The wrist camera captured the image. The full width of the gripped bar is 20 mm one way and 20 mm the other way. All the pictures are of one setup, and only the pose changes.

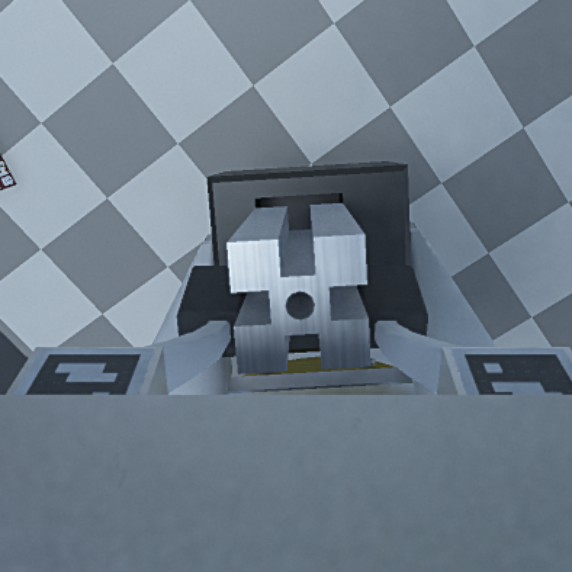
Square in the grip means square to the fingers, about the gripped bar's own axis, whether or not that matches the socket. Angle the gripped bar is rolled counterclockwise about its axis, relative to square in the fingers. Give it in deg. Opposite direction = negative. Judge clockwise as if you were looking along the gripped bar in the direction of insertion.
4
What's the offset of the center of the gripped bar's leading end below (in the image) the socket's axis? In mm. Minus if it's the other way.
0.4
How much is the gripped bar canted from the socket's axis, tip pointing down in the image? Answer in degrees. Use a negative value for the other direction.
0
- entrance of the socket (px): (301, 239)
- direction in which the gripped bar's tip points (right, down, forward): [0.00, -0.18, 0.98]

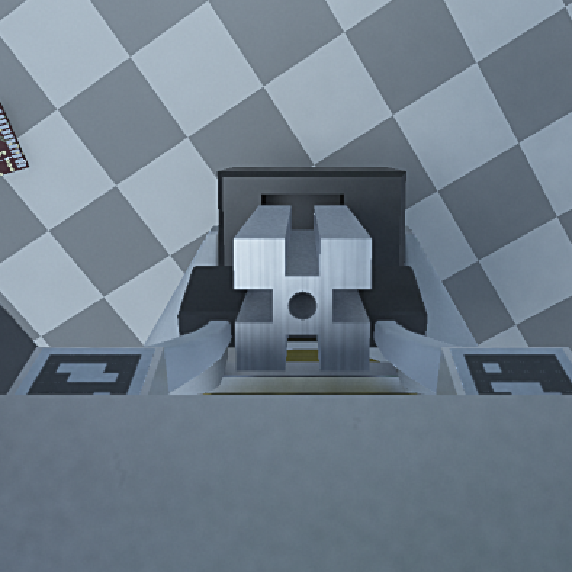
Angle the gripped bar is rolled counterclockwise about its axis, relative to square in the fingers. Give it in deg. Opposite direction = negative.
0
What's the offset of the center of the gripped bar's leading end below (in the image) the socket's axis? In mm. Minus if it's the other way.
0.0
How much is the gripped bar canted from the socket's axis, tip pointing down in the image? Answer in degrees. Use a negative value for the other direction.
0
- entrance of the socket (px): (302, 235)
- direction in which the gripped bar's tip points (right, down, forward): [0.00, -0.18, 0.98]

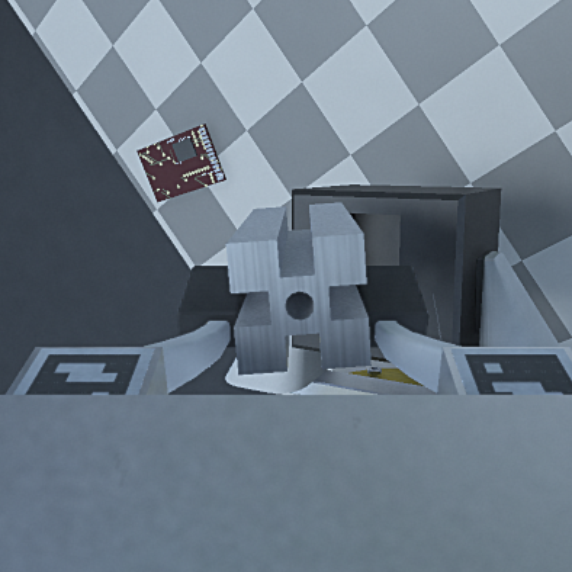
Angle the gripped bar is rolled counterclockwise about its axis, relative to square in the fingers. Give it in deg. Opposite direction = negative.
4
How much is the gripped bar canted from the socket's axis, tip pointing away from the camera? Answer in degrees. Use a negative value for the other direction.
27
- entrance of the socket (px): (361, 253)
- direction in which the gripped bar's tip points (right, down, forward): [0.00, -0.18, 0.98]
